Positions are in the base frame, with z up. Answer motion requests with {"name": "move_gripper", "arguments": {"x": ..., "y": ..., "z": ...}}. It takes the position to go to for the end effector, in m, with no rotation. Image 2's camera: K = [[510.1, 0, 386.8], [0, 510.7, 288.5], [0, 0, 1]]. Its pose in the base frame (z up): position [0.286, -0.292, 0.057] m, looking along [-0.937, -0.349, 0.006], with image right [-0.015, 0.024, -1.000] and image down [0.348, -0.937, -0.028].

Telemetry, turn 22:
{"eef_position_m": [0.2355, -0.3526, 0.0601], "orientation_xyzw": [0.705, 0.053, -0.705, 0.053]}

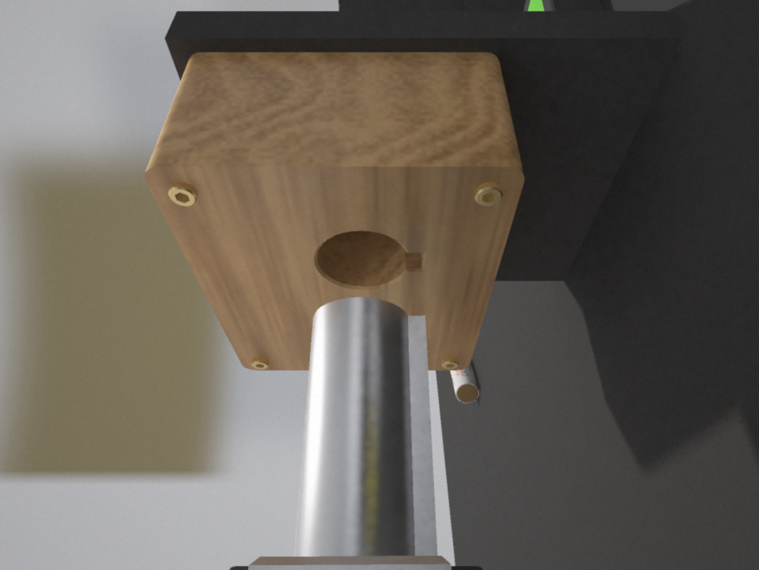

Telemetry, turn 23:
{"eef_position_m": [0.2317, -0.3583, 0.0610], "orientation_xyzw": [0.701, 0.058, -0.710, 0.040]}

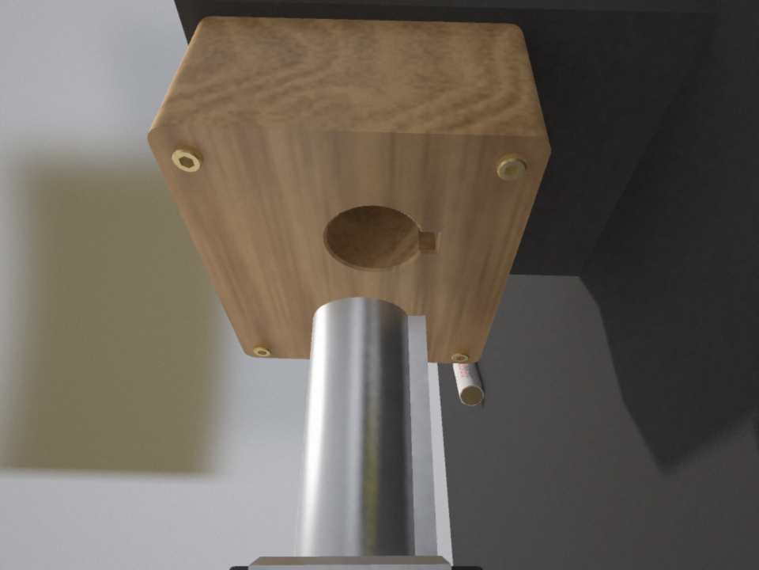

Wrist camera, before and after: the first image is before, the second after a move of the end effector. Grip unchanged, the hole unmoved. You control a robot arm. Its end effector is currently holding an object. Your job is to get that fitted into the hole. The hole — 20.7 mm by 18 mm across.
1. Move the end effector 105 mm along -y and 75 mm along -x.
{"name": "move_gripper", "arguments": {"x": 0.1567, "y": -0.4633, "z": 0.0610}}
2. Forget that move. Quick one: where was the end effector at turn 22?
[0.2355, -0.3526, 0.0601]
